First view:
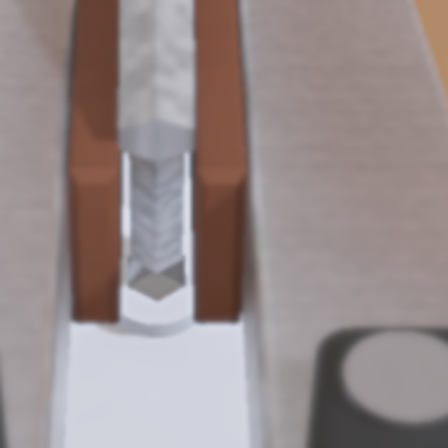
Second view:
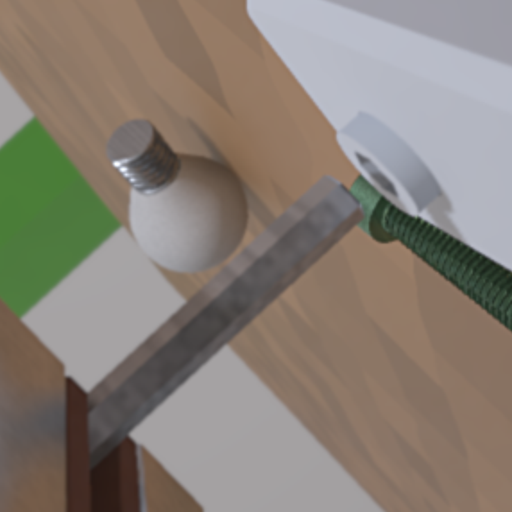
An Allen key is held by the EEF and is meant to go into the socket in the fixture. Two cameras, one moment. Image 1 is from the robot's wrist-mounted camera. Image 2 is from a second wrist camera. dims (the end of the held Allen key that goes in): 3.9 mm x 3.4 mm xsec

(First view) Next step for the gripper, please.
Turn the Allen key 2° counterclockwise, as seen from its tail end. Move the Allen key 1 mm towards the camera. Then push it straight in.
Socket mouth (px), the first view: (156, 271)
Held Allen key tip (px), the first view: (156, 247)
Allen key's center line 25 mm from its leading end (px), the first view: (156, 42)
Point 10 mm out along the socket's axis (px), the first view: (156, 200)
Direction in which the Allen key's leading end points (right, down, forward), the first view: [0.00, 0.59, 0.81]
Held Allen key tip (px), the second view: (347, 193)
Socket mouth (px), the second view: (376, 174)
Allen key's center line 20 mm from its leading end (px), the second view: (127, 395)
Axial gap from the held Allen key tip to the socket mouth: 2 mm
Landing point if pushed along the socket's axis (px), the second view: (371, 171)
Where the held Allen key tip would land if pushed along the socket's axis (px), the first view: (156, 262)
